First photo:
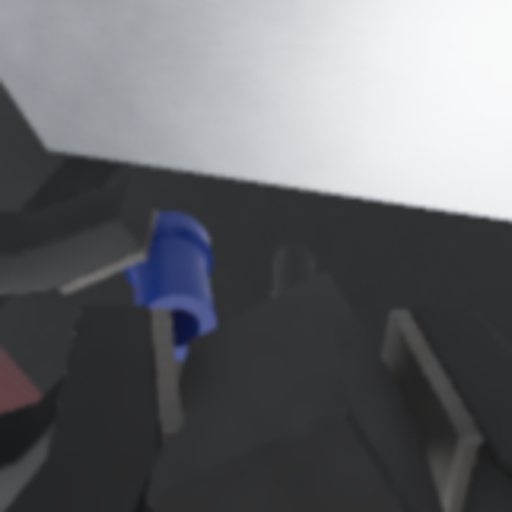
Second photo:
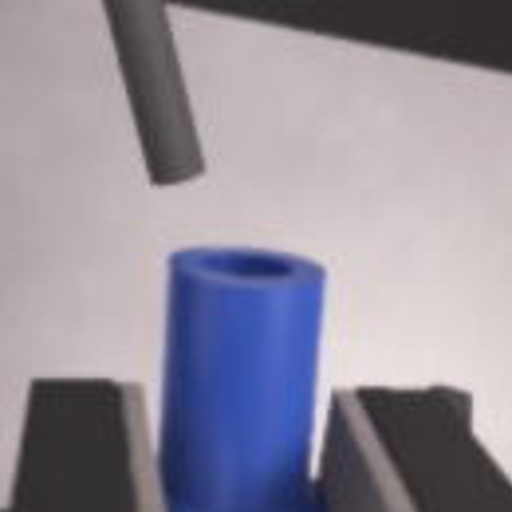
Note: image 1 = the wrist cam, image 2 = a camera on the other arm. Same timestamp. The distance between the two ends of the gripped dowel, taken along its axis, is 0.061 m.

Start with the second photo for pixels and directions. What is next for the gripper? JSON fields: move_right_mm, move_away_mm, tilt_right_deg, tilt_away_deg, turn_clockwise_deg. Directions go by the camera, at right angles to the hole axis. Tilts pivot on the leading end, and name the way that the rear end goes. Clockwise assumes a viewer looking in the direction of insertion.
{"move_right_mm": 6.1, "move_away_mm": -19.7, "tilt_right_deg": 17, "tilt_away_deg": 6, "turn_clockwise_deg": 0}
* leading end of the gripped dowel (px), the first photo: (293, 262)
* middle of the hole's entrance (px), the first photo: (177, 328)
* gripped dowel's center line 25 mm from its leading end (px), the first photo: (296, 335)
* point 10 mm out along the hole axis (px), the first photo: (182, 372)
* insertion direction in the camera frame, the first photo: [-0.01, -0.40, 0.91]
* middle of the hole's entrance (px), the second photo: (245, 265)
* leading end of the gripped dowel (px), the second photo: (178, 176)
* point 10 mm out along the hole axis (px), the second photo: (254, 135)
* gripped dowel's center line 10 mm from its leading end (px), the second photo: (152, 76)
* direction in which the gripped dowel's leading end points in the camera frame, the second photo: [0.28, 0.94, 0.21]
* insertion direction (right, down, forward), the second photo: [-0.03, 0.99, 0.17]
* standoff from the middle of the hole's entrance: 3.1 mm
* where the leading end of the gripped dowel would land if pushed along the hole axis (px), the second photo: (176, 207)
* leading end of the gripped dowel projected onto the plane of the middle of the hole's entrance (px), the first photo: (289, 251)
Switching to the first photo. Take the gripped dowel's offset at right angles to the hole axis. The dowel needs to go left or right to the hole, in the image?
Left
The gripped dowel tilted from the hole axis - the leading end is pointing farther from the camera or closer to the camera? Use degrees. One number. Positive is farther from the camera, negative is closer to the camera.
15.7
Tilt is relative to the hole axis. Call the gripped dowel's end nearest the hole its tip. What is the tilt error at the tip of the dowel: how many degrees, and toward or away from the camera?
15.7° away from the camera
